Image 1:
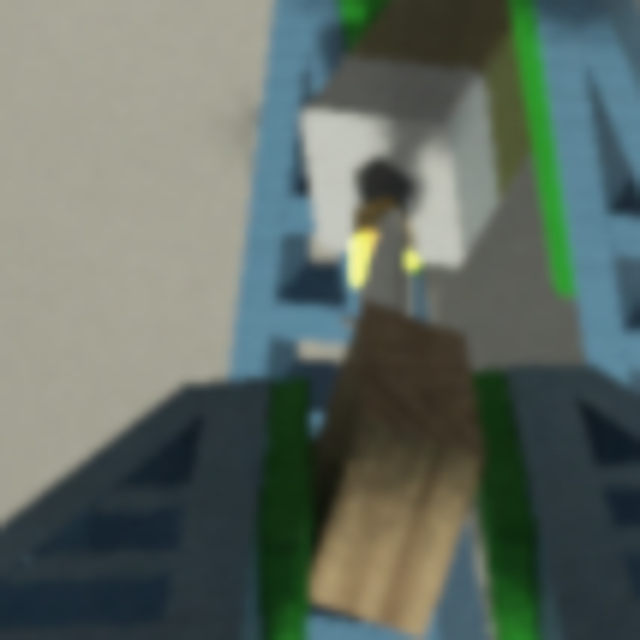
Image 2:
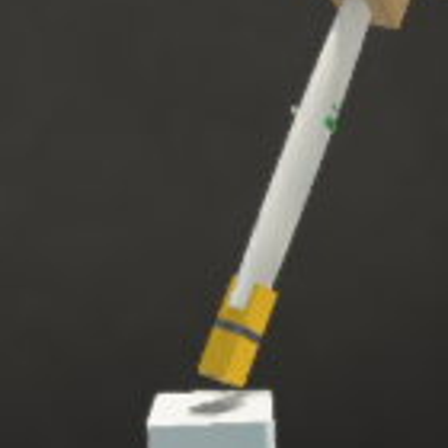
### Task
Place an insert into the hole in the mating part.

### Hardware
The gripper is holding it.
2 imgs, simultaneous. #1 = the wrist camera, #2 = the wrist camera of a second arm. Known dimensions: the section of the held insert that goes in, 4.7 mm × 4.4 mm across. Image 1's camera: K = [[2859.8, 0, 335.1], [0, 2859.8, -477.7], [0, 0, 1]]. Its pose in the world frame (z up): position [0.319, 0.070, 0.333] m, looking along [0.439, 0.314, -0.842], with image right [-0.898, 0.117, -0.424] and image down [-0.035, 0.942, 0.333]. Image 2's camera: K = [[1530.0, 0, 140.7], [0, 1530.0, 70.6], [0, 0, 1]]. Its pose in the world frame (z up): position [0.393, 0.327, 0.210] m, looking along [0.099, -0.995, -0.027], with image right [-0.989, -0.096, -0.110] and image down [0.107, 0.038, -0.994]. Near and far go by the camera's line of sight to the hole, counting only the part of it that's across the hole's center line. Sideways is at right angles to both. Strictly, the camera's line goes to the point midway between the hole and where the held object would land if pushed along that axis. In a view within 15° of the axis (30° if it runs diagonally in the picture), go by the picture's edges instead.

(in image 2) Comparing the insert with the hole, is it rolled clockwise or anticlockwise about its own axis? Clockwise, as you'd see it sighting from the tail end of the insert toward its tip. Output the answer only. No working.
clockwise
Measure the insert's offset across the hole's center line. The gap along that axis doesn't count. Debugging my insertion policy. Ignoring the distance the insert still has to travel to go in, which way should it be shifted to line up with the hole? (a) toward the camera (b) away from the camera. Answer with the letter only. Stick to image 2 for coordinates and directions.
b
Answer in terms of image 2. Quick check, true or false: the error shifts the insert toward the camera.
True
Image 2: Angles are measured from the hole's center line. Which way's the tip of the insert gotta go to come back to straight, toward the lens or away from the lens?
Away
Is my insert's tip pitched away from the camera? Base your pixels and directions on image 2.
No.
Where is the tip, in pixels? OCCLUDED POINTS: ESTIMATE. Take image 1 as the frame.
(380, 228)
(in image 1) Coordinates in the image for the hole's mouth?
(381, 187)
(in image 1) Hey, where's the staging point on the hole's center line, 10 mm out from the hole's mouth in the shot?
(328, 264)
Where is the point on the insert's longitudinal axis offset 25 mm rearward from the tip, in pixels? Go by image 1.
(384, 321)
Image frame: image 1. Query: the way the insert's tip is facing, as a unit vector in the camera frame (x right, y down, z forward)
[0.00, 0.01, 1.00]
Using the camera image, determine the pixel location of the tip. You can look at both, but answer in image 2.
(218, 378)
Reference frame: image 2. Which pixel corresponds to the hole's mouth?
(211, 407)
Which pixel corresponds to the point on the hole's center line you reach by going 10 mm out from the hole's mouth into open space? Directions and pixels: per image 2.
(204, 304)
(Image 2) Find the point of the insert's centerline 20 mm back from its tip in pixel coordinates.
(290, 187)
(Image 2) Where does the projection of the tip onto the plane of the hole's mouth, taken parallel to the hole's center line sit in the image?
(220, 410)
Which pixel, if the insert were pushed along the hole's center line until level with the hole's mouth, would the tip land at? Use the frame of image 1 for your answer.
(396, 205)
